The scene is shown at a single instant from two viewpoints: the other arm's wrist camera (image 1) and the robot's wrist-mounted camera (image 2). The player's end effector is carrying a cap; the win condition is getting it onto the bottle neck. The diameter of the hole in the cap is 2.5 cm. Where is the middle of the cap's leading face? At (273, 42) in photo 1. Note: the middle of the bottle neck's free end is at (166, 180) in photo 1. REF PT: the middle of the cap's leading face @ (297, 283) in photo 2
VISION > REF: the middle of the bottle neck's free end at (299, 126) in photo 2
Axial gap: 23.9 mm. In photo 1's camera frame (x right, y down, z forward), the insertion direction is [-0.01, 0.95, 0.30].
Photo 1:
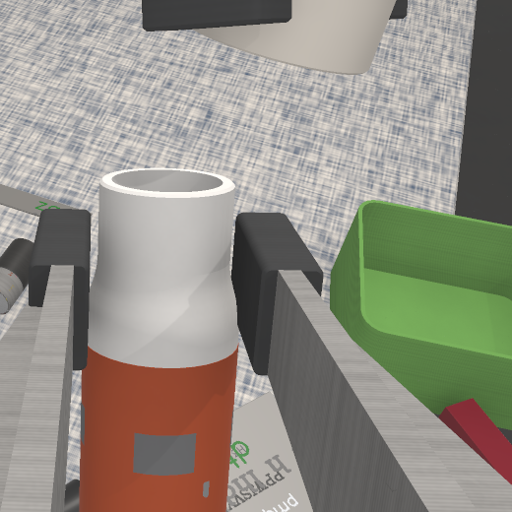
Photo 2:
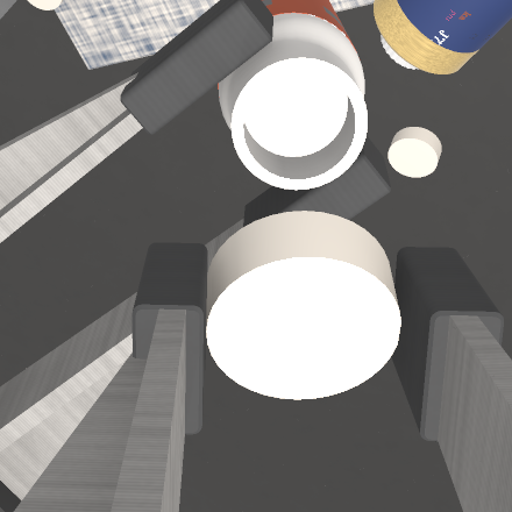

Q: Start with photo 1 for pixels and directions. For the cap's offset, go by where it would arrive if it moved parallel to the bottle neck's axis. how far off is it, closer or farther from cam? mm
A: closer, 11 mm
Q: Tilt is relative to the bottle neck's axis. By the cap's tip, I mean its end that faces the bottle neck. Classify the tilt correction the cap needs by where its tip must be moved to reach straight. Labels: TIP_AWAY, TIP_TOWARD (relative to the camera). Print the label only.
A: TIP_TOWARD
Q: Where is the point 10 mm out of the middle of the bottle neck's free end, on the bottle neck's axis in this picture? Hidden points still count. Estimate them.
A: (169, 122)
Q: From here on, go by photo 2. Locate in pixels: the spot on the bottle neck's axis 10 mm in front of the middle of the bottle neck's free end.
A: (303, 143)
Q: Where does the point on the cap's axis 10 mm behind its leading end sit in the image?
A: (302, 326)
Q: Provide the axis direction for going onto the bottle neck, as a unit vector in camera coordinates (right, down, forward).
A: [0.06, -0.41, 0.91]
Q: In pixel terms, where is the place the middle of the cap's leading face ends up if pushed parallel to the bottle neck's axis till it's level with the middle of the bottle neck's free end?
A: (289, 228)
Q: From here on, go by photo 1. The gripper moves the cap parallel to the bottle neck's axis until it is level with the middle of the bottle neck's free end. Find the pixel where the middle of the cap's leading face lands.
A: (260, 197)
